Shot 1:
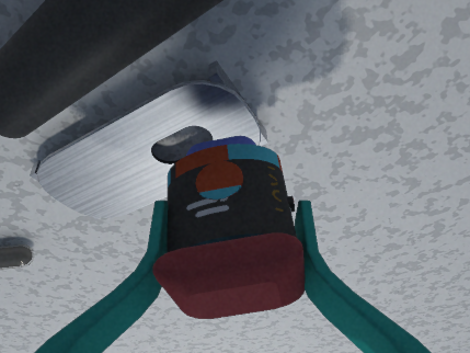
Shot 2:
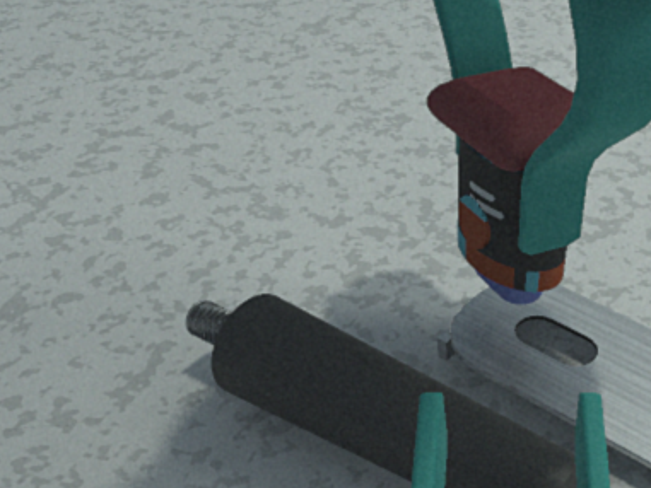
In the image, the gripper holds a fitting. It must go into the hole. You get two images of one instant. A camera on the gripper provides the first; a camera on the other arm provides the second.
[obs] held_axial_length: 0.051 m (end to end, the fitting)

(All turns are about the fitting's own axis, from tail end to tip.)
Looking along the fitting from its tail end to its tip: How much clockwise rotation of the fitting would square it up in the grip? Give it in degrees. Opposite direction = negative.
10

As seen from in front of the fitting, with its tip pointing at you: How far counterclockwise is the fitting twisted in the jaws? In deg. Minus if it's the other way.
-10
